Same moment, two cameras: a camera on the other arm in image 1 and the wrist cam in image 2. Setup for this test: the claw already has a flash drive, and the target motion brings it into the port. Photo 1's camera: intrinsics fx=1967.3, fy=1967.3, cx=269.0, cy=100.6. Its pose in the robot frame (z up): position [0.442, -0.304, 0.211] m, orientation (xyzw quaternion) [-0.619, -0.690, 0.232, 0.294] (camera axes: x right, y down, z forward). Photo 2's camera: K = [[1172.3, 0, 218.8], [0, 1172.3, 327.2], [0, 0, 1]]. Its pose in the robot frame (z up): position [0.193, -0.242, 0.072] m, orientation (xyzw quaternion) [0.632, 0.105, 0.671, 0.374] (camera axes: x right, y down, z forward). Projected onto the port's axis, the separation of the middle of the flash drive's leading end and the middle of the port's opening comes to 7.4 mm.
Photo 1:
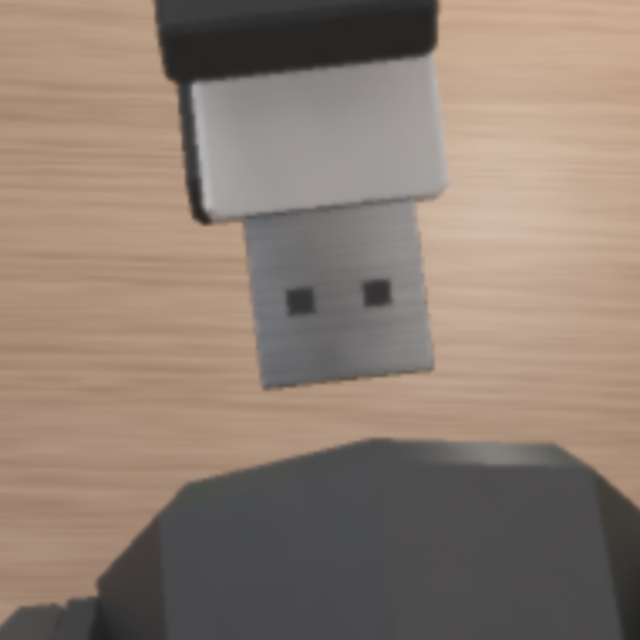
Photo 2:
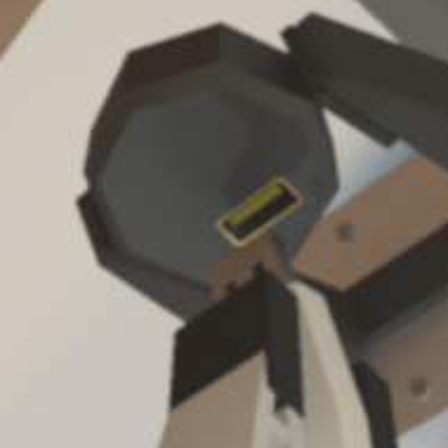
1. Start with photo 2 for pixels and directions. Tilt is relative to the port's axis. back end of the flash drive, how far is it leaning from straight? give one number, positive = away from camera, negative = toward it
+17°
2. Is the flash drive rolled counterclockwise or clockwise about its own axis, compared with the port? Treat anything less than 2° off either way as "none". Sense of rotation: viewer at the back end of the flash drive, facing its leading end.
none
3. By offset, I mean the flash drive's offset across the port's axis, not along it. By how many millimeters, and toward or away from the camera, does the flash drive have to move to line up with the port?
2.5 mm toward the camera.
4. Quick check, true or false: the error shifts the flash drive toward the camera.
False
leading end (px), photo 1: (347, 380)
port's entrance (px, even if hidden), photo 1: (411, 479)
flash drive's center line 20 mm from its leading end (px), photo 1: (314, 96)
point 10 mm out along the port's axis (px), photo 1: (393, 341)
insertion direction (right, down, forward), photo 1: [0.09, 0.87, -0.48]
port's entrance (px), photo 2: (259, 212)
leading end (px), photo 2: (244, 253)
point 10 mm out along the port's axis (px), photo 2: (260, 249)
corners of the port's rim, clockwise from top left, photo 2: (218, 224), (280, 178), (301, 200), (239, 244)
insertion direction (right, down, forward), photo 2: [0.01, -0.62, 0.78]
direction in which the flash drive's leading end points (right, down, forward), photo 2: [-0.23, -0.80, 0.55]
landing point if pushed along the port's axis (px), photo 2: (243, 226)
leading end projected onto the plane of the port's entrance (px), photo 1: (359, 482)
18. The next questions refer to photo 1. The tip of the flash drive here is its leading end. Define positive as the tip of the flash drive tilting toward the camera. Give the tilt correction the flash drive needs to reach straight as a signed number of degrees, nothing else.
21
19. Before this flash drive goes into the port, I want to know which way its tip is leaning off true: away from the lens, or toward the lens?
Away from the lens
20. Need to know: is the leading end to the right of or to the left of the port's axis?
left
